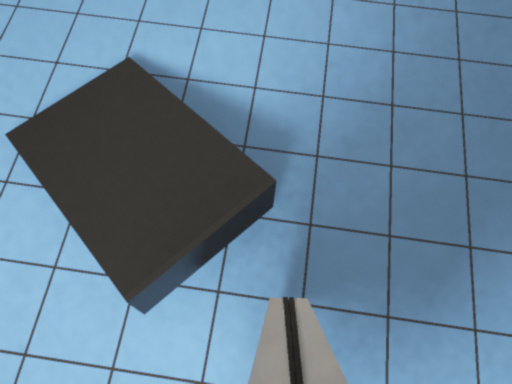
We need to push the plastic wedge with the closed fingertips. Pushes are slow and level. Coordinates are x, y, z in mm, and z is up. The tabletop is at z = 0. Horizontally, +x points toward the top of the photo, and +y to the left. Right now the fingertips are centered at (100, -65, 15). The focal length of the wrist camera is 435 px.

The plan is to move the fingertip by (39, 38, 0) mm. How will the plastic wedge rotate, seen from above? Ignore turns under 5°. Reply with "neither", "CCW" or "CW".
neither

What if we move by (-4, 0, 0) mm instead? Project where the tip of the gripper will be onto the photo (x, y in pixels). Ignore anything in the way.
(287, 332)

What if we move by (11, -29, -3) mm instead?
(383, 285)
